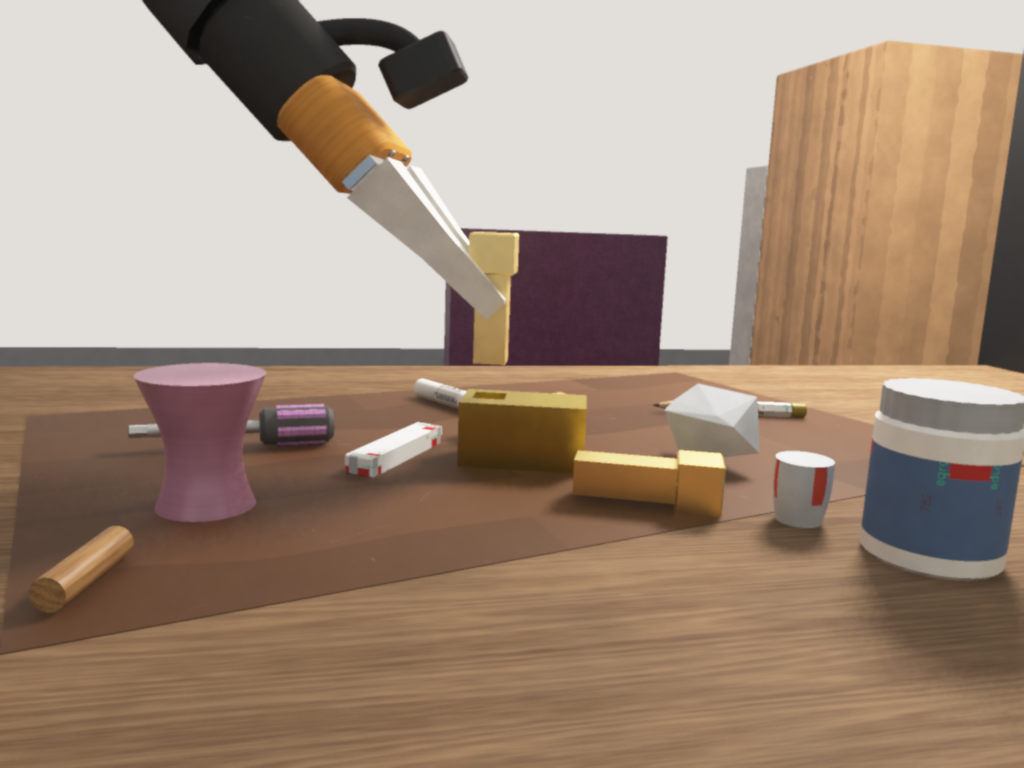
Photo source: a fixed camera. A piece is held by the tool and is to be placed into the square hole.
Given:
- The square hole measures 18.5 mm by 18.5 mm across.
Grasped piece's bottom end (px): [490, 361]
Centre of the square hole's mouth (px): [489, 395]
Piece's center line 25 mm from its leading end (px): [492, 318]
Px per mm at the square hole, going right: 1.7
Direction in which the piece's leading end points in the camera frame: [-0.04, 0.98, 0.19]
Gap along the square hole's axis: 20 mm
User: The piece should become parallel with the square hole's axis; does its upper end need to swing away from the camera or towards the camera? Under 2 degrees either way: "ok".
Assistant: ok
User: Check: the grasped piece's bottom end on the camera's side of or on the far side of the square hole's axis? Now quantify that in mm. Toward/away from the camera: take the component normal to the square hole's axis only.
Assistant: Hard to tell from this view: somewhere between 11 mm to the camera's side and 2 mm to the far side. I'd look again from closer, or from another side.
